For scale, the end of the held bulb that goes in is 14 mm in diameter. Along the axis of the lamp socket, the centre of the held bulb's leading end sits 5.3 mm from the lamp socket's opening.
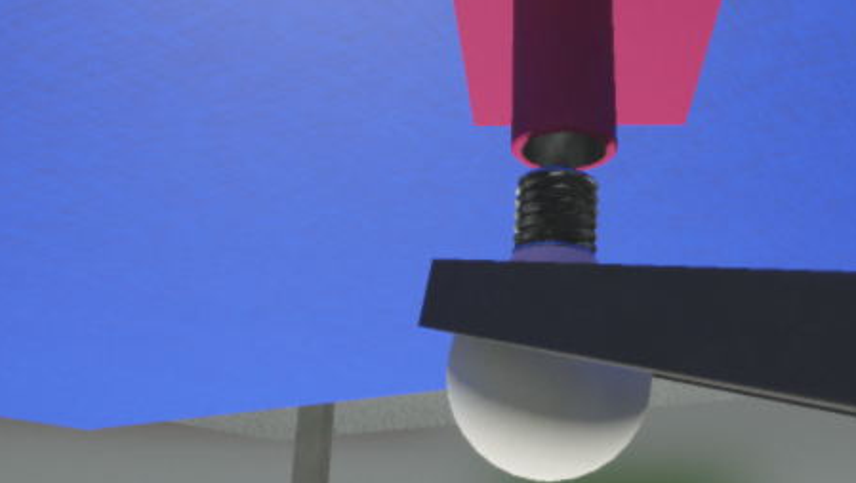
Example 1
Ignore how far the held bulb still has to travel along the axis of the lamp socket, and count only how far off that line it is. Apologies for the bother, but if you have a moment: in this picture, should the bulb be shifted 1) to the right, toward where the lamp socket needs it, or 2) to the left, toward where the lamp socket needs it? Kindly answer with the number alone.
1
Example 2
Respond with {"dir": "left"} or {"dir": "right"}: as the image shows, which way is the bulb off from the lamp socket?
{"dir": "left"}
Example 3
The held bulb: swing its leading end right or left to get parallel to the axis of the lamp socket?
left
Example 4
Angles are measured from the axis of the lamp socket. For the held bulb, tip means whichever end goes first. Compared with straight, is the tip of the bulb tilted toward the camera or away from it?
The tip is tilted 3° away from the camera.
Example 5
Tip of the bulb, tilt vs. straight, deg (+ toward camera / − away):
-3°
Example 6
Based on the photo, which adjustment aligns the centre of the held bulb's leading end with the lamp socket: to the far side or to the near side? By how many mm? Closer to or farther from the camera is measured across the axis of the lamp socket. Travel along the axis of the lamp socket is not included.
near side, 0.9 mm
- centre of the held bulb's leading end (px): (557, 183)
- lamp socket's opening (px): (564, 151)
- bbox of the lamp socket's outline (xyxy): [521, 133, 607, 169]
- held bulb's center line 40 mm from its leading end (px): (546, 426)
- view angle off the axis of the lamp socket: 65°
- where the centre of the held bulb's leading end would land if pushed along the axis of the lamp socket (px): (557, 154)
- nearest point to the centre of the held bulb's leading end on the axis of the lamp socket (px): (564, 181)
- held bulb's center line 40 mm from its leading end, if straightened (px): (559, 429)
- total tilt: 4°
